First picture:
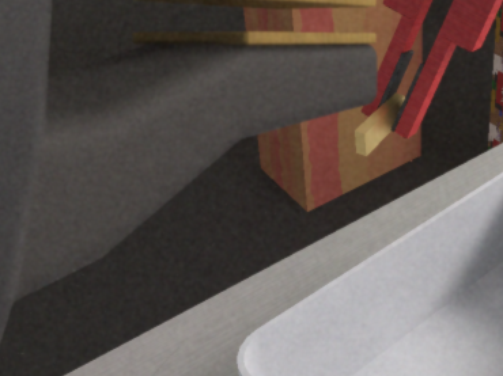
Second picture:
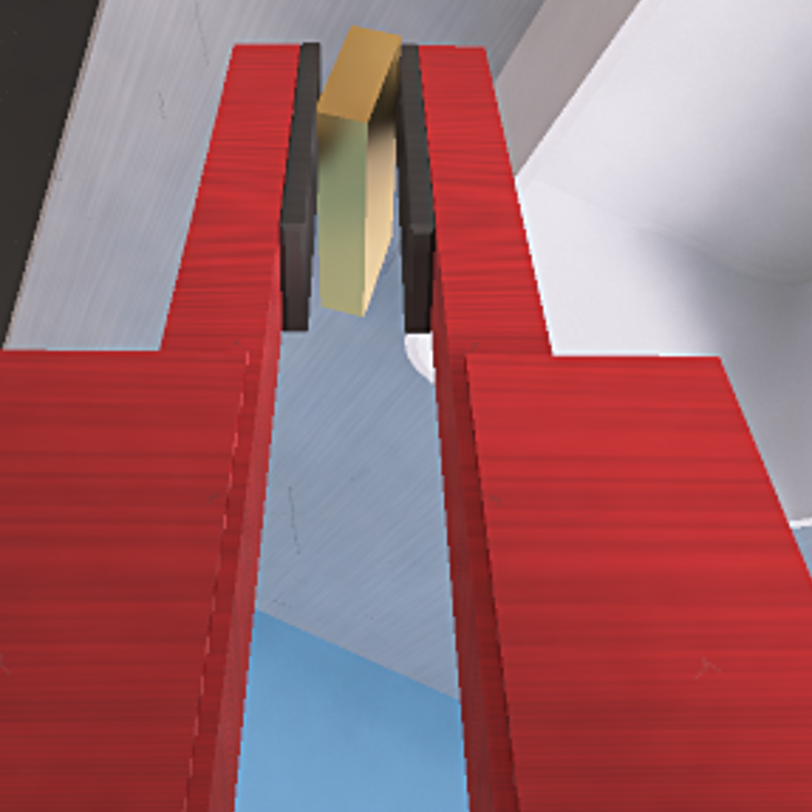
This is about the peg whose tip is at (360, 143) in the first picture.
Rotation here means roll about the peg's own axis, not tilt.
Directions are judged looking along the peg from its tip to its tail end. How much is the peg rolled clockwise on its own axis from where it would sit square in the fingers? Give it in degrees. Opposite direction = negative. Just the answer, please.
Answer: -16

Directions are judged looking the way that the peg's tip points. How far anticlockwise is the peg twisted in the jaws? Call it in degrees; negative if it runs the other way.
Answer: -16

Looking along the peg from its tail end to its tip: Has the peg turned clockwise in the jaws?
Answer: Yes

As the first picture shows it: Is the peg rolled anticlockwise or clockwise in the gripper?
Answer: Anticlockwise
